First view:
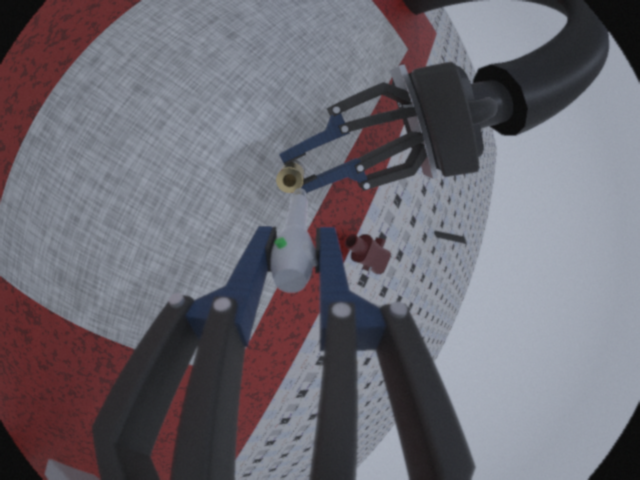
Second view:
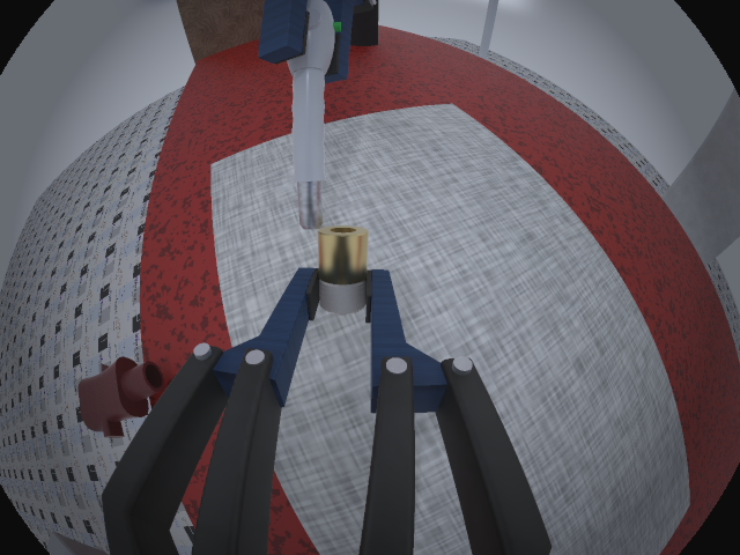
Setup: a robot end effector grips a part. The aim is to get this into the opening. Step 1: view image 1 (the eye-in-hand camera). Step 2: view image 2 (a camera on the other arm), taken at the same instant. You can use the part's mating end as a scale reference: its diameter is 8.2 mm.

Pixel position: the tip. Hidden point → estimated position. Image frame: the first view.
(299, 193)
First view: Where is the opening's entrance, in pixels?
(289, 180)
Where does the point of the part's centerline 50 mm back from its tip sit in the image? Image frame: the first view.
(295, 230)
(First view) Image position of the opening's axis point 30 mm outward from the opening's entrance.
(282, 195)
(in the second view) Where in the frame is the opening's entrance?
(343, 229)
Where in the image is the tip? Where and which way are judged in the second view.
(311, 227)
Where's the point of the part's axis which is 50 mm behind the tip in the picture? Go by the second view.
(308, 85)
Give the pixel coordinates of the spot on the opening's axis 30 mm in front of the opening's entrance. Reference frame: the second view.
(344, 144)
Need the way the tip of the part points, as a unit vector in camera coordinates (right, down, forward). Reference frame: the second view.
[0.00, 0.92, 0.39]
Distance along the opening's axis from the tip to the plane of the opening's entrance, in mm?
1.2 mm
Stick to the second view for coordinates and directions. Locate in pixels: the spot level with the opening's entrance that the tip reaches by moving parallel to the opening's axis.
(311, 231)
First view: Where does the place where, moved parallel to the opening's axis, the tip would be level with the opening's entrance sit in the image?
(300, 192)
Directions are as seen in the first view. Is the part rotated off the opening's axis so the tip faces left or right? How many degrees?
left, 2 degrees
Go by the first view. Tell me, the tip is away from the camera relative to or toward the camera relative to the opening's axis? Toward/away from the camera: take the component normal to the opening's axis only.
away
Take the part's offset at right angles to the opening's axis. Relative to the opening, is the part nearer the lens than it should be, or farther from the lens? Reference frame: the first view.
Farther
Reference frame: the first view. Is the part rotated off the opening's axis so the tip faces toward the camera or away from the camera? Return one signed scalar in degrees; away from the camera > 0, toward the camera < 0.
-1
